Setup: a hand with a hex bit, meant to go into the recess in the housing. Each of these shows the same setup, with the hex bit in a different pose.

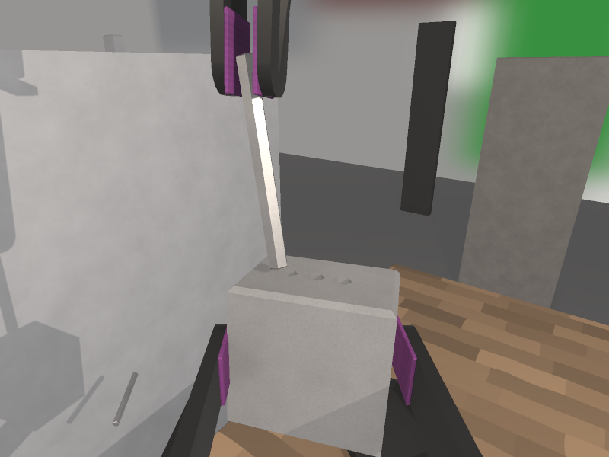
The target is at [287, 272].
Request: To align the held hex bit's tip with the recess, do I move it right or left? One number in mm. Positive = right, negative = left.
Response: 3.9

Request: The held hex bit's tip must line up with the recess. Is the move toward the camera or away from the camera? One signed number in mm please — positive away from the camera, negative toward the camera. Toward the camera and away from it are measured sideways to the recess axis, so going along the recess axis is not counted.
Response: 1.6

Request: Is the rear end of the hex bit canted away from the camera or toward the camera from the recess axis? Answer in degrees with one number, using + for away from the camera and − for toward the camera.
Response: 4

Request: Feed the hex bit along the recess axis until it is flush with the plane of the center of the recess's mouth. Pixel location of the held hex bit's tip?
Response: [278, 274]

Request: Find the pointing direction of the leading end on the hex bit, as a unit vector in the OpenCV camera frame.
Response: [0.13, 0.97, 0.20]

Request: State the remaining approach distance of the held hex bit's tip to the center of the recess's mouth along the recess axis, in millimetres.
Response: 3.3 mm

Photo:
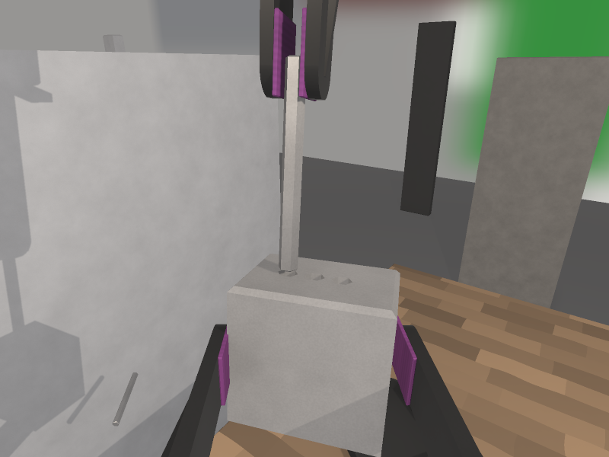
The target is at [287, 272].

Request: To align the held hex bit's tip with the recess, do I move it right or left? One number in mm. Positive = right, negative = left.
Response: 0.0

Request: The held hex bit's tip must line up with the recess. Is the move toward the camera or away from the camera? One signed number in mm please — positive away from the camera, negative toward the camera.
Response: 0.0

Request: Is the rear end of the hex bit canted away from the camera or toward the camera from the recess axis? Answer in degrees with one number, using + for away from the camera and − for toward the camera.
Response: 0

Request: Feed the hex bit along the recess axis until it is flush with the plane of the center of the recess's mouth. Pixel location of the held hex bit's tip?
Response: [287, 272]

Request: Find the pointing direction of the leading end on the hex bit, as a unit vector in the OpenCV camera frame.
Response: [-0.05, 0.96, 0.26]

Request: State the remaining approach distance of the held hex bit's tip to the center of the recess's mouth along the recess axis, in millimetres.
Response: 1.8 mm

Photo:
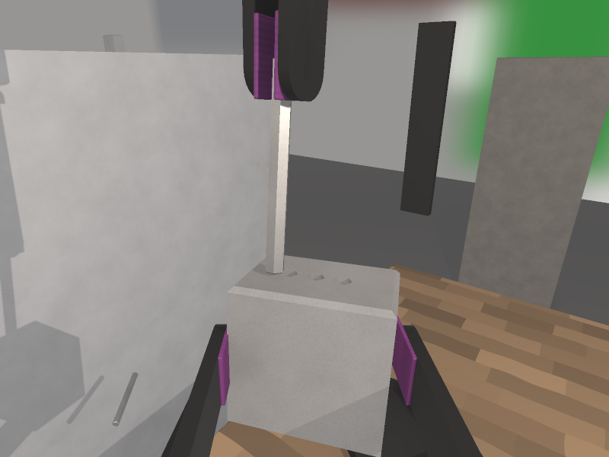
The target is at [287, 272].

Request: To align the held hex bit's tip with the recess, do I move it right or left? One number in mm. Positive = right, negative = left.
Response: 5.5

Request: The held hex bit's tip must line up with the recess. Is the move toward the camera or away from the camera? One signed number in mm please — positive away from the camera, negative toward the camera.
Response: 2.1

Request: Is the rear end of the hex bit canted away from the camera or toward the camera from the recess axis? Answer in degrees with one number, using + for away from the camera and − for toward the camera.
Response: 3

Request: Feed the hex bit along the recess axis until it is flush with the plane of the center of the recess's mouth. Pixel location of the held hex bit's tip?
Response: [274, 274]

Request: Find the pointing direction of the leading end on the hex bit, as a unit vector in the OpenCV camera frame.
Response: [-0.06, 0.98, 0.21]

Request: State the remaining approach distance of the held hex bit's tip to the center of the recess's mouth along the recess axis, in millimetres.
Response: 1.3 mm

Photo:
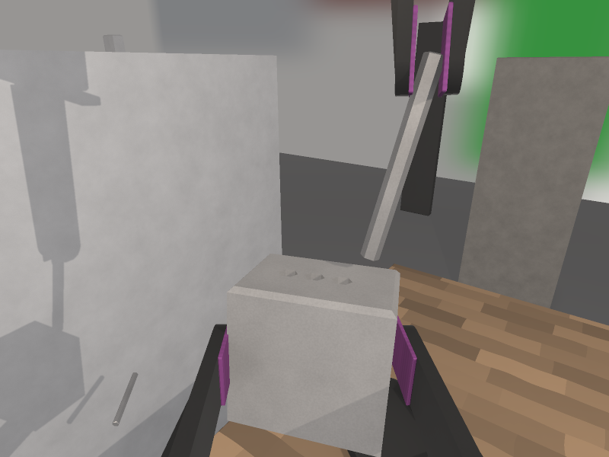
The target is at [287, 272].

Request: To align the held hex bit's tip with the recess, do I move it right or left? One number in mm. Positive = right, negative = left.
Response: -33.9

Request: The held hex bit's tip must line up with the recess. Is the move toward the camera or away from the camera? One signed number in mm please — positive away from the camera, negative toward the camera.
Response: -7.3

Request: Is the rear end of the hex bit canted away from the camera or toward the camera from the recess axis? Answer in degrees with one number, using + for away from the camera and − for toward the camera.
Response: -3

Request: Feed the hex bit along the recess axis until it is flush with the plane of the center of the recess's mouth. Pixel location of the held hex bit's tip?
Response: [367, 272]

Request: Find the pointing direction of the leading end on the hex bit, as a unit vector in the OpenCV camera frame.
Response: [-0.24, 0.92, 0.31]

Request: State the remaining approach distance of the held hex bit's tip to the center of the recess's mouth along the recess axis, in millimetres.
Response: 6.8 mm

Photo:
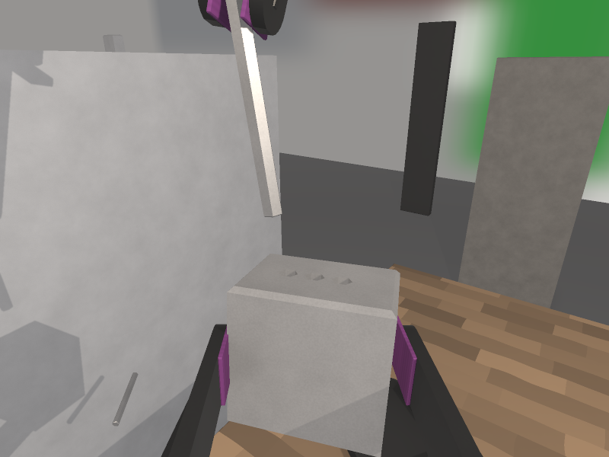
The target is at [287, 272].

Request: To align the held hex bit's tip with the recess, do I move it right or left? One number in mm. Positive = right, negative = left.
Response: 6.8

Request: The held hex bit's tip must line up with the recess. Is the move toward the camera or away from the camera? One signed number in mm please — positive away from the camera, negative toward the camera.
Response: 1.0

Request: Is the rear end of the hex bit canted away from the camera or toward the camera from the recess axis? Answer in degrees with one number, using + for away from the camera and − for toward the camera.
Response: -3

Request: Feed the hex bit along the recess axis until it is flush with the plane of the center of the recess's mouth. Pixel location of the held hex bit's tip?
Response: [271, 273]

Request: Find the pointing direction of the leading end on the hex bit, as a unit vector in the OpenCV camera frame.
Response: [0.14, 0.94, 0.32]

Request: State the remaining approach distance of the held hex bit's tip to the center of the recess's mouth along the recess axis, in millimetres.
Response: 25.1 mm

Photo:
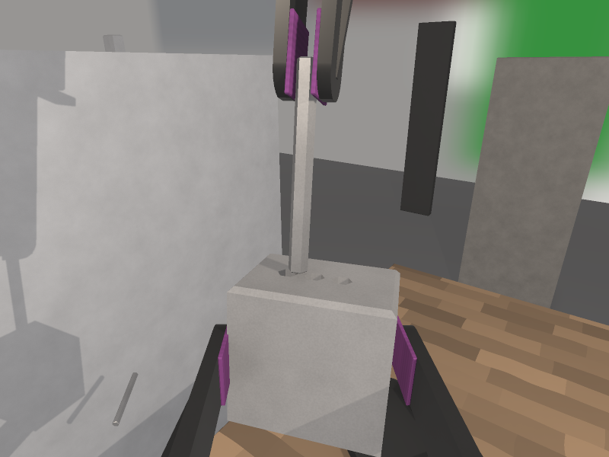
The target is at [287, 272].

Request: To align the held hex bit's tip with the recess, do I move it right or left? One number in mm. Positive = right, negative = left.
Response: -4.1

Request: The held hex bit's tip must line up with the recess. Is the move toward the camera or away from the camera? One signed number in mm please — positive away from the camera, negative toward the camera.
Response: 0.8

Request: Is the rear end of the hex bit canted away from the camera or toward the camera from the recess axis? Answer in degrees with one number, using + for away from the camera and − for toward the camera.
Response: 0

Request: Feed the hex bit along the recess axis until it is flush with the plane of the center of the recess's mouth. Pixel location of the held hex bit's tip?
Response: [297, 274]

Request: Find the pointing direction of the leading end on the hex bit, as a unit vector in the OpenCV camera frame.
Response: [-0.05, 0.96, 0.26]

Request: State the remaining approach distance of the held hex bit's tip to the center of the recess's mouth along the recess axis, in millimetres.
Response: 1.5 mm

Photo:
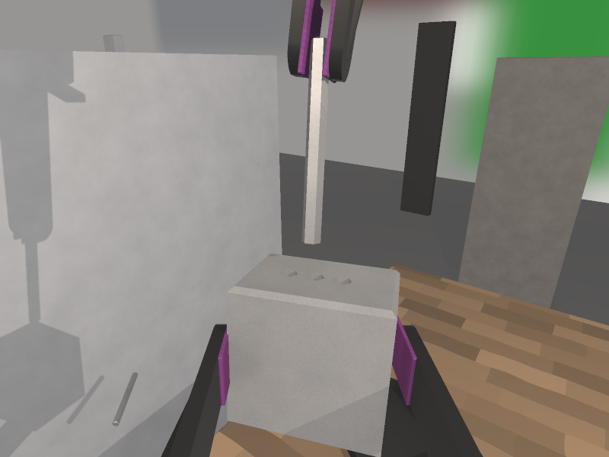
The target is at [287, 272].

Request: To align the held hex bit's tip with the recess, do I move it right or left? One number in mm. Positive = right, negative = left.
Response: -9.3

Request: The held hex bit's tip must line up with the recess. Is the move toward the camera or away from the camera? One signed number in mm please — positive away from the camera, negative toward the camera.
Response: -7.0

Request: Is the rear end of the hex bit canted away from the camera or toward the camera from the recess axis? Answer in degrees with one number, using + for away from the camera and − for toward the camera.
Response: 6

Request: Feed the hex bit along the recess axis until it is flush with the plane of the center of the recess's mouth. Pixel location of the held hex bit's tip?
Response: [309, 267]

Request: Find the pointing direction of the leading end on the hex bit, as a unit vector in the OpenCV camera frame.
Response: [-0.04, 0.99, 0.16]

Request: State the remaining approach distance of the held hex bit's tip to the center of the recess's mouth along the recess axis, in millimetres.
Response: 11.3 mm
